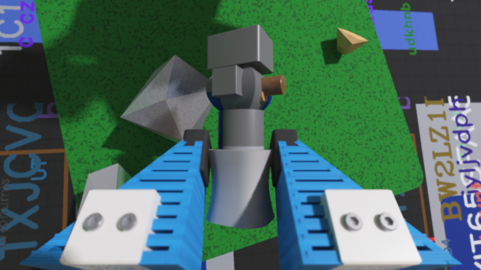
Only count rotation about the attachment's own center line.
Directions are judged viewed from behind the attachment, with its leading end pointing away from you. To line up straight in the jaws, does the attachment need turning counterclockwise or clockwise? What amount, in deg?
26° clockwise
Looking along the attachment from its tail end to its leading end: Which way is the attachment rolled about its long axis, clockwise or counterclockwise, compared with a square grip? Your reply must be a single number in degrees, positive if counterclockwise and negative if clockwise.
26
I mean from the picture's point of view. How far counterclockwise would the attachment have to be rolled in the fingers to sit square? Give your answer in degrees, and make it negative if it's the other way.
-26
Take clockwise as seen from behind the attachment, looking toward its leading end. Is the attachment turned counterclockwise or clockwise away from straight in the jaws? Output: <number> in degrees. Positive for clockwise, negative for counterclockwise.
-26
